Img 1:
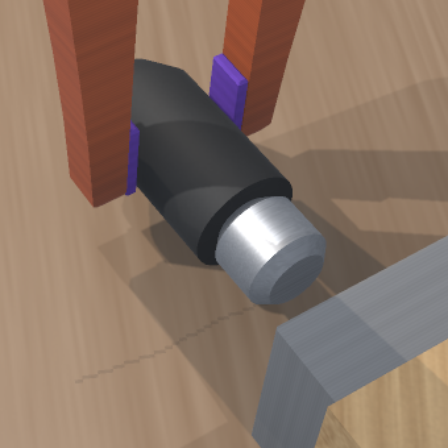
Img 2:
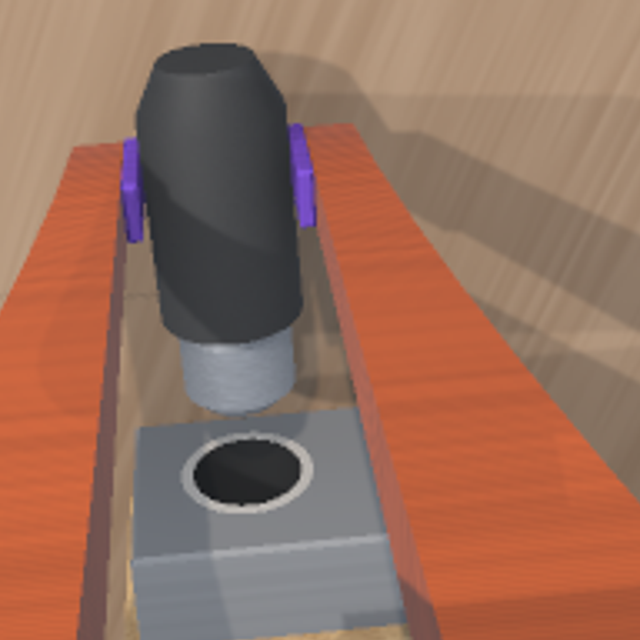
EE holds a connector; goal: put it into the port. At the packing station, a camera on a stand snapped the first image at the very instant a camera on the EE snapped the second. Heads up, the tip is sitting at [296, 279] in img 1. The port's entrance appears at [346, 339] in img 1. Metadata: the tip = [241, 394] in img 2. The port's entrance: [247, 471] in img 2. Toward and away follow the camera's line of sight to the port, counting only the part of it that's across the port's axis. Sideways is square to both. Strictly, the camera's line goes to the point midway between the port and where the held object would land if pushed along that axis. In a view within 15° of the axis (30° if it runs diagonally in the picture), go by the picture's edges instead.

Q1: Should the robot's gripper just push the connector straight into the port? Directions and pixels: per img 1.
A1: Yes. It's lined up and straight, so slide it straight in.
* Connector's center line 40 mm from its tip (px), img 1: [157, 124]
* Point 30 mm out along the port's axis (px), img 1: [237, 209]
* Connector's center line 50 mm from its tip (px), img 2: [204, 62]
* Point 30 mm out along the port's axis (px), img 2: [232, 292]
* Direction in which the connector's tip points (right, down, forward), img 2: [0.09, 0.92, 0.38]
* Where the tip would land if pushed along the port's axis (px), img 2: [248, 471]
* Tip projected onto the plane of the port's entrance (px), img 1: [346, 339]
